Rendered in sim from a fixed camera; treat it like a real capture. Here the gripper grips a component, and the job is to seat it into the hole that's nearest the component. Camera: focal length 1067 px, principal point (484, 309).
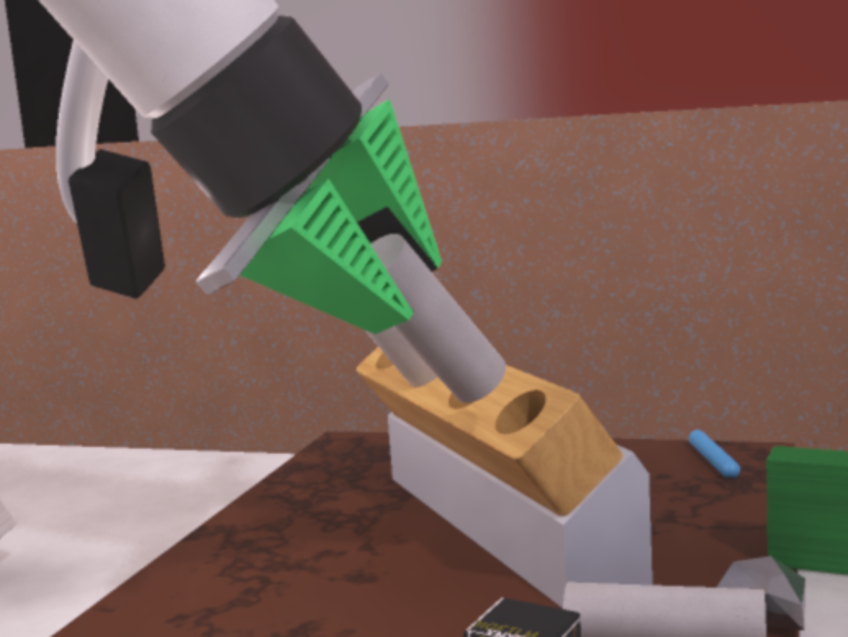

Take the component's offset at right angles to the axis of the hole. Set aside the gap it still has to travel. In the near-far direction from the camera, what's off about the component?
It's too far from the camera.
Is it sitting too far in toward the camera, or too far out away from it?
Too far out away from it
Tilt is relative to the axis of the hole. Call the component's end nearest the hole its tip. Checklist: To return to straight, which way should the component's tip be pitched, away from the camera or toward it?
The tip should be pitched 9° toward the camera.
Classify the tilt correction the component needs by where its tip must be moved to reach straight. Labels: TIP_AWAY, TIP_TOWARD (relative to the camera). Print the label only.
TIP_TOWARD
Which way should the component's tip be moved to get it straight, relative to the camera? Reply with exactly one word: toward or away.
toward
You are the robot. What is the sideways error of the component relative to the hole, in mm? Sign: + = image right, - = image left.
-4.6 mm
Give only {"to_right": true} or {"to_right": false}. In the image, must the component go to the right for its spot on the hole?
{"to_right": true}
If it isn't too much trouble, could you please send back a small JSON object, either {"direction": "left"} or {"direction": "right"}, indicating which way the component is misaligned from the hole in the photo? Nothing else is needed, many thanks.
{"direction": "left"}
